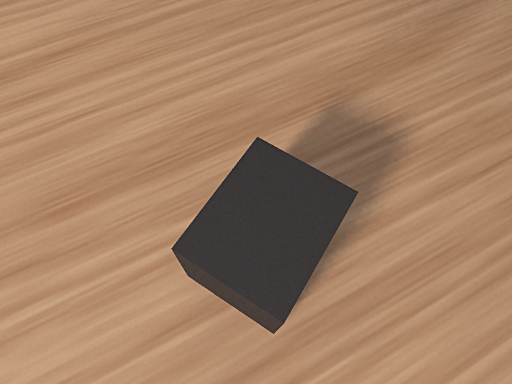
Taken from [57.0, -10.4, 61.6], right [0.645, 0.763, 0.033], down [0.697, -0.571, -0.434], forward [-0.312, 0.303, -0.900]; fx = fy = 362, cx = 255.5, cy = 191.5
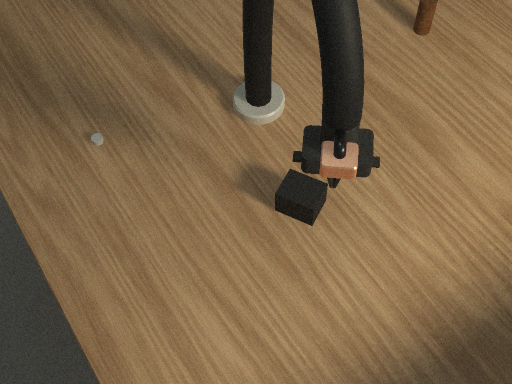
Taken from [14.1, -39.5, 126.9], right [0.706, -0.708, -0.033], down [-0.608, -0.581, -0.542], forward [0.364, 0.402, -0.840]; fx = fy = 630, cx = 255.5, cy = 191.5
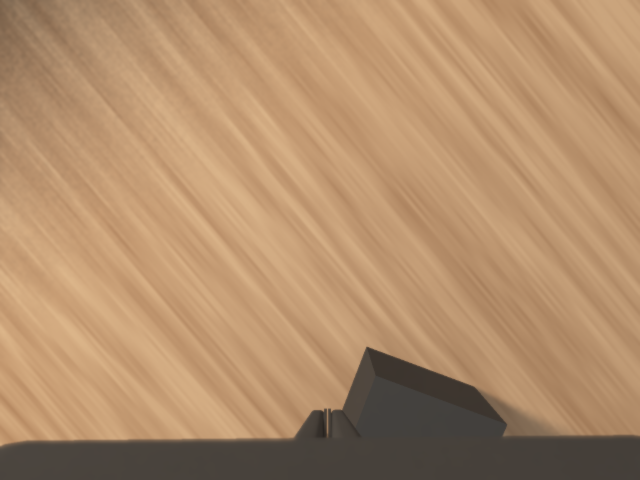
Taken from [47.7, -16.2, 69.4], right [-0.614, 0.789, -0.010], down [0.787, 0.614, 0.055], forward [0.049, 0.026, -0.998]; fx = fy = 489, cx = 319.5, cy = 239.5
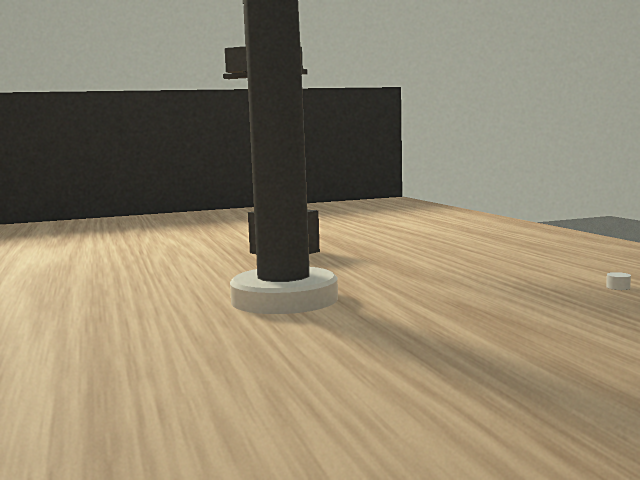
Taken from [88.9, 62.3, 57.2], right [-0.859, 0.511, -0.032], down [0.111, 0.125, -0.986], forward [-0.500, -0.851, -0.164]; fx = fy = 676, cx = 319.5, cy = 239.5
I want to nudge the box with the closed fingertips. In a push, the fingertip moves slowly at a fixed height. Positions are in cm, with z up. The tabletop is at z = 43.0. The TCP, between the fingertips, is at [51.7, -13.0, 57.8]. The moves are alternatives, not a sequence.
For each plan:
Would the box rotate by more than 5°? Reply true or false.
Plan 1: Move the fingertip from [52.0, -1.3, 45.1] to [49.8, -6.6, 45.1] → true
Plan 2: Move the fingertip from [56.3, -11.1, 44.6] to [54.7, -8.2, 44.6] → false
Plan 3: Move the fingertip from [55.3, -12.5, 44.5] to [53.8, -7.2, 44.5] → false
